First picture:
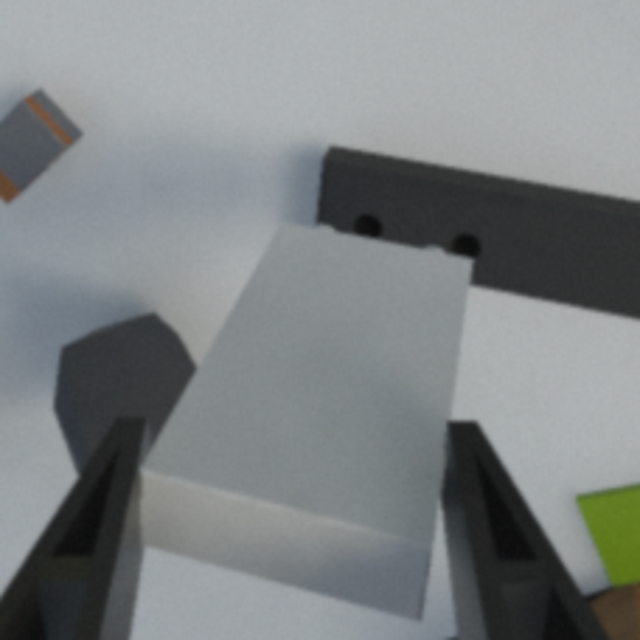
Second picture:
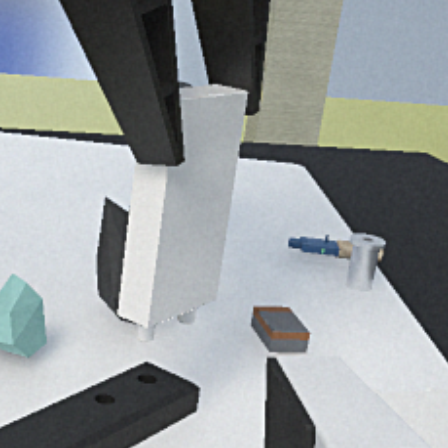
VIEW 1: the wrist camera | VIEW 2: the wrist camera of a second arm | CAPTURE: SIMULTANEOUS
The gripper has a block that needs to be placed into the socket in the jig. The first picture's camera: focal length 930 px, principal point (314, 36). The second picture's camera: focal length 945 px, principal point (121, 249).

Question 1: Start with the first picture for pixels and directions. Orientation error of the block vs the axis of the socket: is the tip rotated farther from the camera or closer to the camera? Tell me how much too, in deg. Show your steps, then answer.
Tip at (378, 247)
50 mm back along its center line: (320, 419)
If it were straight, that would be at (320, 419)
The difference has a component of 0.1 px farther from the camera
At about 5.96 px/mm, that's 0.1 / 5.96 = 0.0 mm
Its tail end leans asin(0.0 / 50) = 0° that way
So: 0°

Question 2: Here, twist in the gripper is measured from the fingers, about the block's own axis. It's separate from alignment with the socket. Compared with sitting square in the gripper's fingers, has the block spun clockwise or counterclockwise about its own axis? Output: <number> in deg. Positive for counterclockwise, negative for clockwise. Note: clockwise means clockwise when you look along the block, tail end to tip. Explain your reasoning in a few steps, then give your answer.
Across its tip, its midline runs from (311, 233) to (447, 261)
Square in the fingers, that would run from (310, 238) to (448, 256)
So it's rolled about 5° clockwise
So: -5

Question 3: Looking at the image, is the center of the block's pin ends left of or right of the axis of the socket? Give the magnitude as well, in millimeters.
left, 6.6 mm

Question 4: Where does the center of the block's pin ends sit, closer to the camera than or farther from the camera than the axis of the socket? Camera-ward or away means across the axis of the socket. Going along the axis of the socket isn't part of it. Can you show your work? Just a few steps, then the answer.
The first picture: tip at (378, 247), socket at (416, 237)
The second picture: tip at (165, 330), socket at (126, 388)
Let g be the gap along the axis, d the offset away from the first picture's camera, and s the offset to the right in the first picture
s ≈ -6.6 mm
In the first picture it looks 3.8 mm out along the axis: 0.48 g + 0.88 d + 0.03 s = 3.8
In the second picture it looks 18.9 mm out along the axis: 0.89 g + 0.32 d - 0.33 s = 18.9
Solving: g = 21.3 mm, d = -7.1 mm
So: closer
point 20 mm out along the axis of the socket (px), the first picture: (403, 286)
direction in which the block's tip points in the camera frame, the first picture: [0.23, -0.27, 0.94]
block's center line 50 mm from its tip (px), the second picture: (187, 170)
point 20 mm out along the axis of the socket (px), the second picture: (133, 329)
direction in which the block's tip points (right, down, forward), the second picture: [-0.11, 0.94, 0.33]
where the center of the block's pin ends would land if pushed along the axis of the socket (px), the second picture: (157, 392)
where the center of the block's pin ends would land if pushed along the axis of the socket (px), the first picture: (394, 199)
